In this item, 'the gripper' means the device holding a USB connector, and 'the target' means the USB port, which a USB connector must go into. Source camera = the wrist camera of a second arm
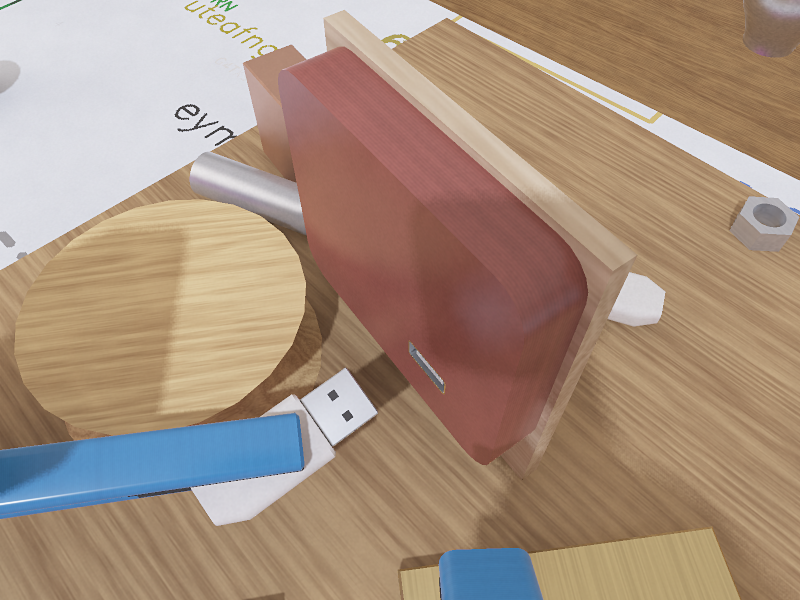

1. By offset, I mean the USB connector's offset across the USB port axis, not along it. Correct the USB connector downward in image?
Yes
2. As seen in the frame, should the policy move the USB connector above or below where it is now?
Below
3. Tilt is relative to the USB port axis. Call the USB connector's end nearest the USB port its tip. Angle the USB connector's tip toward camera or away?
away
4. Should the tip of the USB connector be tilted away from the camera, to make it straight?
Yes
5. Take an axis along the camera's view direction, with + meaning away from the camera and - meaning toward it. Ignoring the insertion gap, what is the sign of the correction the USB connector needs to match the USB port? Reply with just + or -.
-
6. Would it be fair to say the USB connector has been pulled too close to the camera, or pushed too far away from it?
pushed
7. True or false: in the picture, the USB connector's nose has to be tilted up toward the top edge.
False
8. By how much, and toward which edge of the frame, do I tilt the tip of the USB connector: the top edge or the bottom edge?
4° toward the bottom edge
